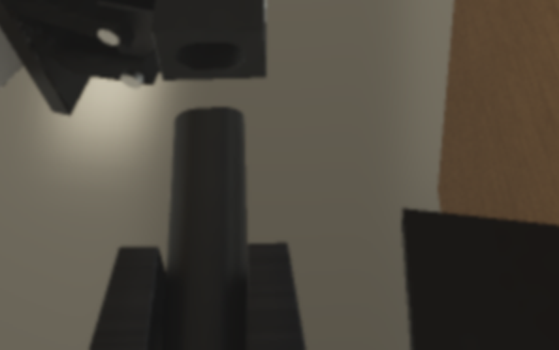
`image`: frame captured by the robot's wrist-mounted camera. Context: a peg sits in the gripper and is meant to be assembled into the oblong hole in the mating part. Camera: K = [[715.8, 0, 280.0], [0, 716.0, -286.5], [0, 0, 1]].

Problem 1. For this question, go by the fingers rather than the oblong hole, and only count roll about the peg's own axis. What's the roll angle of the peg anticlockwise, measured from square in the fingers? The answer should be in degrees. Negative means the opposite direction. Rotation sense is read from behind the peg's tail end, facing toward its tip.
-3

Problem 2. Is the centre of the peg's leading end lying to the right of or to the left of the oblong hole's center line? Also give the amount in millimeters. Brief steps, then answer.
Tip at (209, 120), oblong hole at (210, 56)
Gap along the axis ≈ 9.3 mm
Pushed straight in, it lands at (213, 63)
Its miss has a component of 3.2 px to the right
Scale that way ≈ 6.01 px/mm
Offset = 3.2 / 6.01 = 0.5 mm
Final answer: 0.5 mm right

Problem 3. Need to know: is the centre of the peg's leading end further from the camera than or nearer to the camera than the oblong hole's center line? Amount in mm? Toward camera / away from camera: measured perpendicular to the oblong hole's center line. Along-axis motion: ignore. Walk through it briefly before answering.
Tip at (209, 120), oblong hole at (210, 56)
Gap along the axis ≈ 9.3 mm
Pushed straight in, it lands at (213, 63)
Its miss has a component of 6.3 px further from the camera
Scale that way ≈ 3.37 px/mm
Offset = 6.3 / 3.37 = 1.9 mm
Final answer: 1.9 mm further

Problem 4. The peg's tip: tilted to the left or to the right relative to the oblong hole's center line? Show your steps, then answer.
Tip at (209, 120)
20 mm back along its center line: (207, 273)
If it were straight, that would be at (199, 274)
The difference has a component of 8.1 px to the right
At about 7.5 px/mm, that's 8.1 / 7.5 = 1.1 mm
Its tail end leans asin(1.1 / 20) = 3° that way, so its tip points to the left
Final answer: Left
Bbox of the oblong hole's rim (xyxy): [176, 42, 244, 70]
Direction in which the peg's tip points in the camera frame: [-0.07, -0.56, 0.83]
